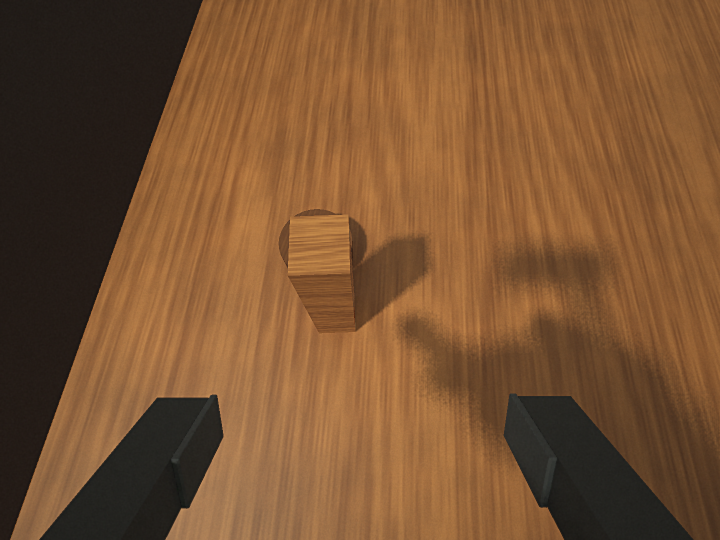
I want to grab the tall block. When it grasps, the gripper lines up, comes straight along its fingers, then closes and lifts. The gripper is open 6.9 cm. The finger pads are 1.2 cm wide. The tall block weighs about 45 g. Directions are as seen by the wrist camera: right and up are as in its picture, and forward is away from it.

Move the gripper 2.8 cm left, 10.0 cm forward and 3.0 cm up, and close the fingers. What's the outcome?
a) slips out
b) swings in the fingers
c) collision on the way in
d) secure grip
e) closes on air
d
